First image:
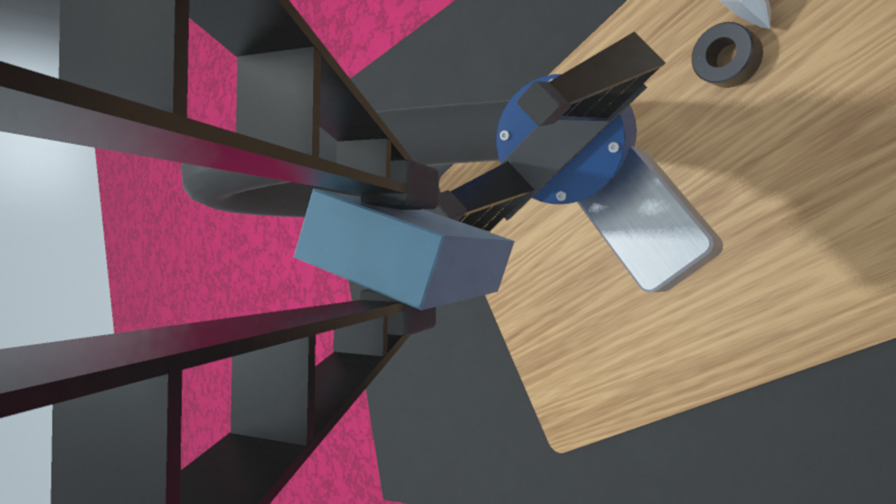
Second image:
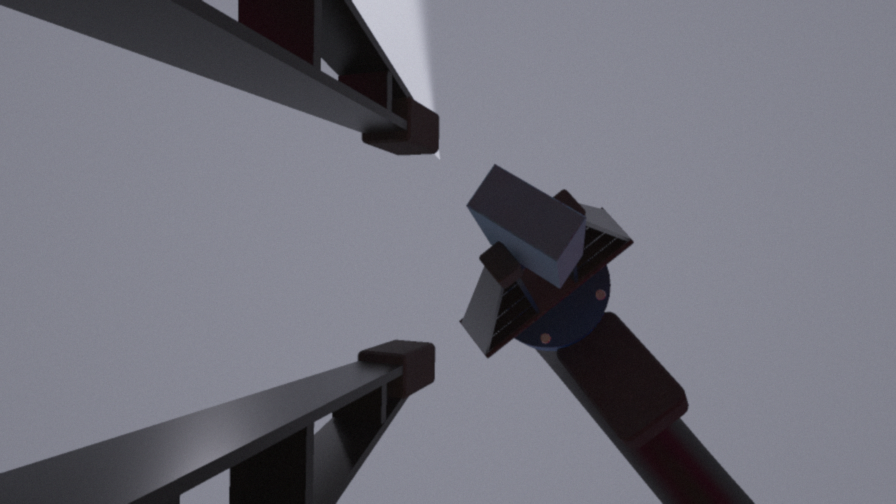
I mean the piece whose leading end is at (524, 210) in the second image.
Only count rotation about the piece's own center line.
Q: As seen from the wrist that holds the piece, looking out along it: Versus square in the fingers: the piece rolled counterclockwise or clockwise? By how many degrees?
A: clockwise, 17.8 degrees
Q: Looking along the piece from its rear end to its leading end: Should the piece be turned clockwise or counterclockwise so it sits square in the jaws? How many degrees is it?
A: counterclockwise, 17.8 degrees
